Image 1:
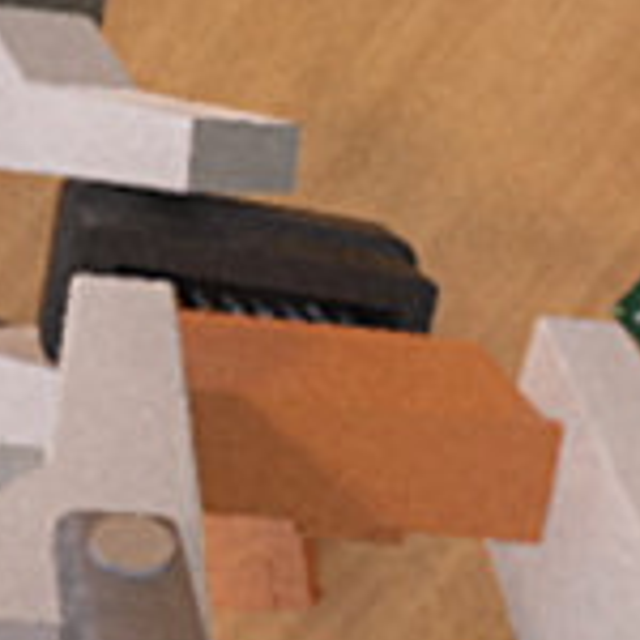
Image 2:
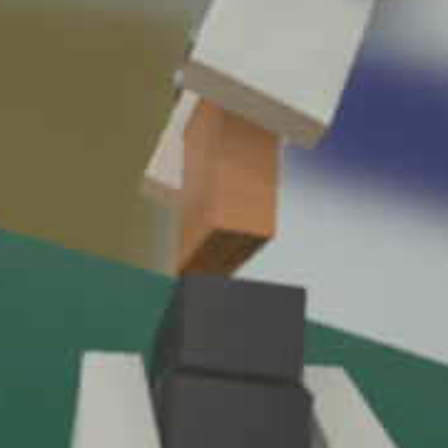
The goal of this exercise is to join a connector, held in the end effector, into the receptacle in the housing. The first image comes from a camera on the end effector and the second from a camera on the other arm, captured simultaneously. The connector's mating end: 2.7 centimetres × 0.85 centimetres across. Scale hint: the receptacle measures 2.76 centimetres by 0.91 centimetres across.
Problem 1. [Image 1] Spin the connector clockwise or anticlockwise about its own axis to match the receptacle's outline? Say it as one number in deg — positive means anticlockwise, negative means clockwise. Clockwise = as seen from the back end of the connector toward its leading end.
-4
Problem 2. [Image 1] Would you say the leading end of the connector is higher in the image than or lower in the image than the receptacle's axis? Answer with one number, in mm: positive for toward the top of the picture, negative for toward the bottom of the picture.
-0.6
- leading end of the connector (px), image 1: (320, 372)
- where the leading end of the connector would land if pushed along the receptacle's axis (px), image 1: (297, 341)
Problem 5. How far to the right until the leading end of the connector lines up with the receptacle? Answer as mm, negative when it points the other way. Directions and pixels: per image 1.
-4.3
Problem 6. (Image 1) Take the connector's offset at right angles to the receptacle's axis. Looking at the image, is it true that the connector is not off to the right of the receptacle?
No
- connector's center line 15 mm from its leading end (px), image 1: (343, 423)
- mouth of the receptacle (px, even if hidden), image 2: (220, 318)
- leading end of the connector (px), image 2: (219, 258)
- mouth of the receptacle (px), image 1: (252, 334)
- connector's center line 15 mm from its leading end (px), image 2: (226, 162)
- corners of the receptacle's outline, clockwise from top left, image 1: (116, 263), (401, 310), (380, 402), (99, 358)
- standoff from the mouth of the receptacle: 10.3 mm
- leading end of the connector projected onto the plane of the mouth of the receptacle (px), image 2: (215, 327)
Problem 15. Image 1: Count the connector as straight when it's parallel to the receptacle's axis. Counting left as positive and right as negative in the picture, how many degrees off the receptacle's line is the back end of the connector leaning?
5°
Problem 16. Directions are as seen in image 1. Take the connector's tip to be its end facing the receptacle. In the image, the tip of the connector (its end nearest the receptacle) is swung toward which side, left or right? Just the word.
right
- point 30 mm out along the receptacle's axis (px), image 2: (230, 125)
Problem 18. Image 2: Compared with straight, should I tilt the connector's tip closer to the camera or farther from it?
Closer to the camera.
